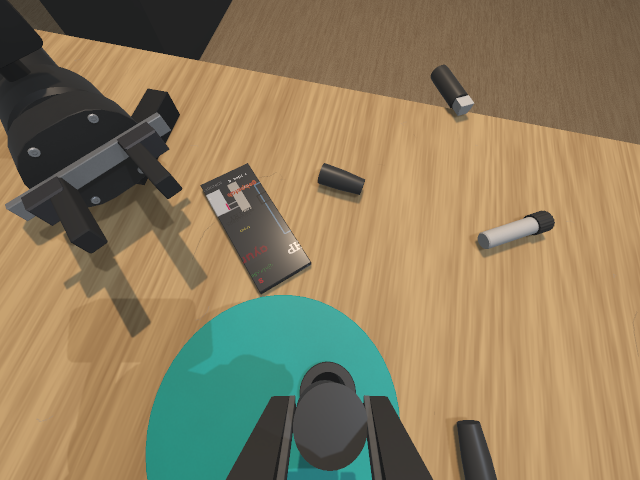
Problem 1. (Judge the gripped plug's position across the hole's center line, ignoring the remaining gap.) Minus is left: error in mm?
-4.1 mm

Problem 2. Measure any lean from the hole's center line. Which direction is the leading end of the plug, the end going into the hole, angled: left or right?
left
